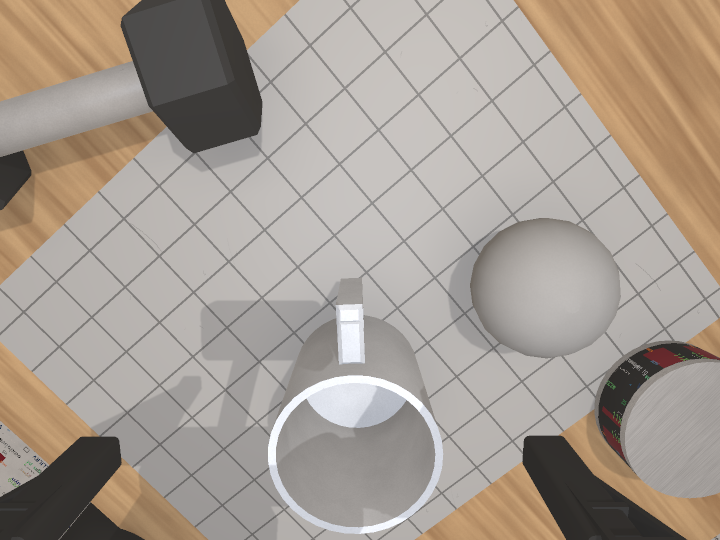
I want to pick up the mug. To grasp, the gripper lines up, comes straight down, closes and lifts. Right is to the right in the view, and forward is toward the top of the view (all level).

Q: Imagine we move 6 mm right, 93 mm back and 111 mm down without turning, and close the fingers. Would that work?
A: No.

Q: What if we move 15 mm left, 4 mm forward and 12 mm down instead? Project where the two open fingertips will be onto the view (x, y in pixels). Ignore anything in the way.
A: [86, 415] and [454, 415]

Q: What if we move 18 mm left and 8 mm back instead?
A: [57, 477] and [453, 477]

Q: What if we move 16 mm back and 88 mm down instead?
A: [223, 371] and [452, 370]

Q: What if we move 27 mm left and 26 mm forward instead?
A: [0, 356] and [419, 355]

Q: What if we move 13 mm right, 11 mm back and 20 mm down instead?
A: [200, 446] and [539, 445]

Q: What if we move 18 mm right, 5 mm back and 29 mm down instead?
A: [224, 411] and [545, 410]
